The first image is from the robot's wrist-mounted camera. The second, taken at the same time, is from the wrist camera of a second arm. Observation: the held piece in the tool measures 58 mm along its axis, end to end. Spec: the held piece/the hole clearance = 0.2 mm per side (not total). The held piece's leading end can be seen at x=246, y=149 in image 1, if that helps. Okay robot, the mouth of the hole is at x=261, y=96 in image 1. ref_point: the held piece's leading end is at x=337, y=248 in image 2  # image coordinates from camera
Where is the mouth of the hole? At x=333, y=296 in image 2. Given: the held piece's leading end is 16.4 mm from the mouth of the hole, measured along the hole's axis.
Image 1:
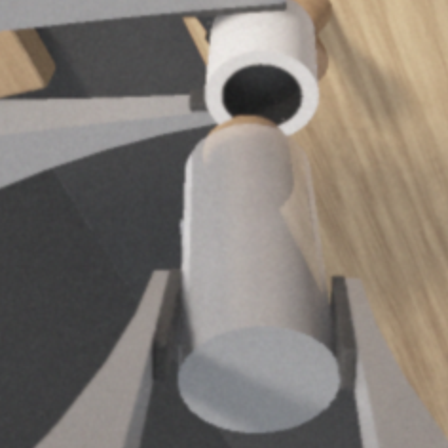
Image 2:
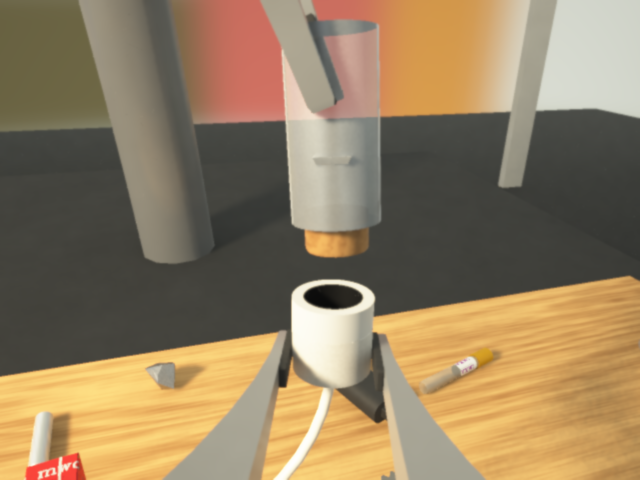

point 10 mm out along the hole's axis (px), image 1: x=261, y=126
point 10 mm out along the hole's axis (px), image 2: x=333, y=265
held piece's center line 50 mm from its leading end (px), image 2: x=330, y=63
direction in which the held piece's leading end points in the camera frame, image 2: [0.04, 0.97, 0.26]
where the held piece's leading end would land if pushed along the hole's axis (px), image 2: x=335, y=300
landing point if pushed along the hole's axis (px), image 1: x=248, y=100

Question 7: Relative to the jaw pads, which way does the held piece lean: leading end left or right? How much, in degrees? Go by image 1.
left, 4°

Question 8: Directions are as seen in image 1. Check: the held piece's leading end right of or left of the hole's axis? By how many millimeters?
left, 3.0 mm

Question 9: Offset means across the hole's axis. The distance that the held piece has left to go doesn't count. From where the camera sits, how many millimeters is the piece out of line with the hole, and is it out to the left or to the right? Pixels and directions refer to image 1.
3.0 mm, to the left

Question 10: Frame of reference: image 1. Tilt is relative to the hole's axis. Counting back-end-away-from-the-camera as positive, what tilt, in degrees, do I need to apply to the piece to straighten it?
4 degrees

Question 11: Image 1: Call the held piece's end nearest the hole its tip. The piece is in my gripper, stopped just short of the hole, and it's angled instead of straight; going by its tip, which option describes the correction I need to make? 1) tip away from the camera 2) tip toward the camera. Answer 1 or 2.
2

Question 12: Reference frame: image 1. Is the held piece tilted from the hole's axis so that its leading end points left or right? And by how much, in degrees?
left, 3°

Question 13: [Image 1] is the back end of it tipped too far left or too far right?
right

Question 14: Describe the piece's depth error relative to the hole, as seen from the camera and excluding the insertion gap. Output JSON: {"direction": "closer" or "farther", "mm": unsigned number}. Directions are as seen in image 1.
{"direction": "farther", "mm": 1.1}

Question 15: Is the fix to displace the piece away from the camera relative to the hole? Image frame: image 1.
No
